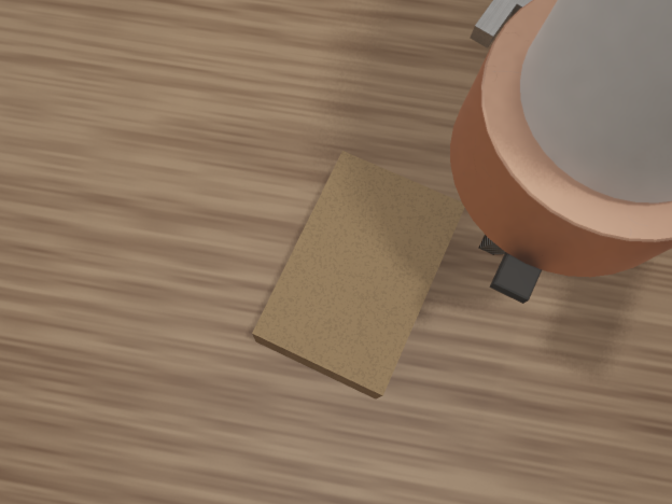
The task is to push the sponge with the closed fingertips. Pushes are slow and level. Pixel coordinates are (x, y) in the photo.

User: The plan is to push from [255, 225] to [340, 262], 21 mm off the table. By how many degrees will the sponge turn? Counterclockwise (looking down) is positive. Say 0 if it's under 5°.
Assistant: 0
